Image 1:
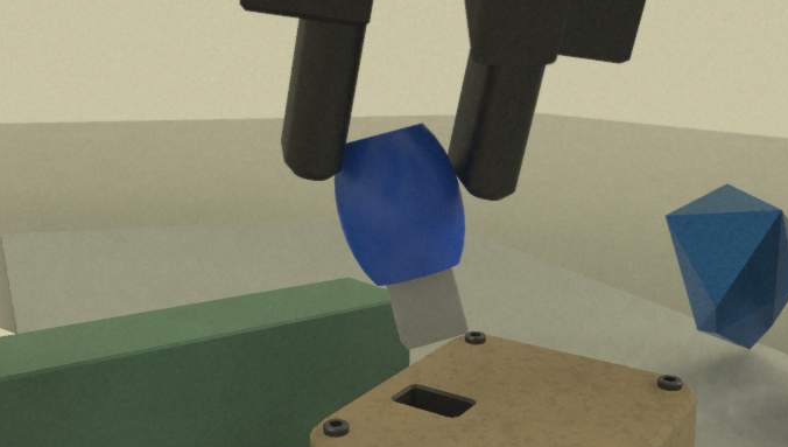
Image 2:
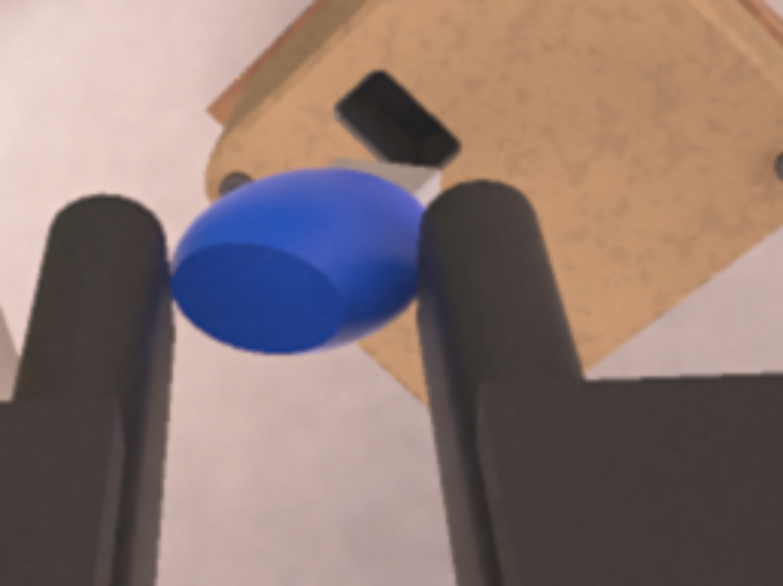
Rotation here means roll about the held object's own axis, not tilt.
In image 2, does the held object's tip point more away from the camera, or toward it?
Away
